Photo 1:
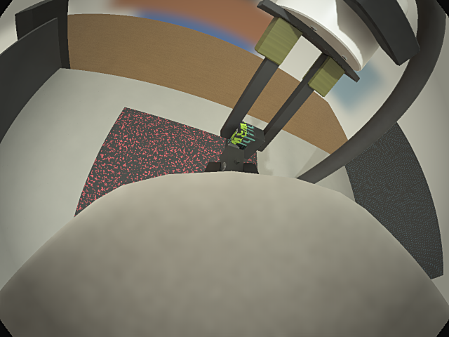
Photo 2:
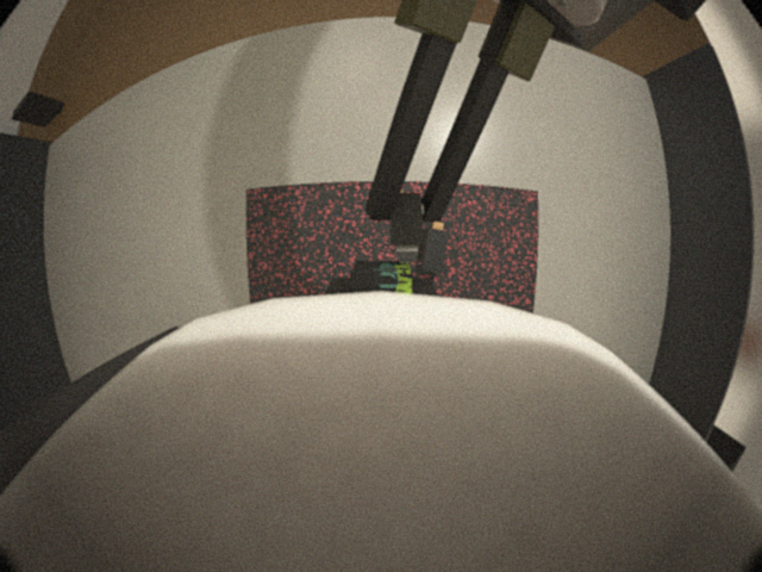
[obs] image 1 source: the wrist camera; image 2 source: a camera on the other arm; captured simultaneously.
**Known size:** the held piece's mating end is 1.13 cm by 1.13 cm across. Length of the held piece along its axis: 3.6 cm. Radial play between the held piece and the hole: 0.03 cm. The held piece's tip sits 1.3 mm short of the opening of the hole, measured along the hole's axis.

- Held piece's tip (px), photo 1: (231, 146)
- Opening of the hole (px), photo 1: (239, 148)
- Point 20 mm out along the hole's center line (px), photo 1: (239, 163)
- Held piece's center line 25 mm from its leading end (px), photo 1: (231, 166)
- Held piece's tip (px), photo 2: (405, 261)
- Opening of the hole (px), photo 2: (389, 263)
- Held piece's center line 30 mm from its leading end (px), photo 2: (405, 205)
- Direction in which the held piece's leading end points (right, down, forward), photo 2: [0.02, 0.98, 0.21]
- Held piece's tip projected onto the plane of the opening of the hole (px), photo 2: (405, 264)
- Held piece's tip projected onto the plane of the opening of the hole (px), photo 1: (231, 145)
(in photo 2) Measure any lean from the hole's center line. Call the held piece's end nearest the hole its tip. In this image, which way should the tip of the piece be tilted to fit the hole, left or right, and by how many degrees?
Left, 2 degrees
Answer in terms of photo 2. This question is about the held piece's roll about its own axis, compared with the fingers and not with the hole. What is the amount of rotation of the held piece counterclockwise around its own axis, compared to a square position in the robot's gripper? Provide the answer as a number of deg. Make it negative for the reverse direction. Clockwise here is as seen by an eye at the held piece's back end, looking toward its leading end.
-26
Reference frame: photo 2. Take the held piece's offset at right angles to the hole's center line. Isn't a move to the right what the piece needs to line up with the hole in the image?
No
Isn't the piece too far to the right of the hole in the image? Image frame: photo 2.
Yes
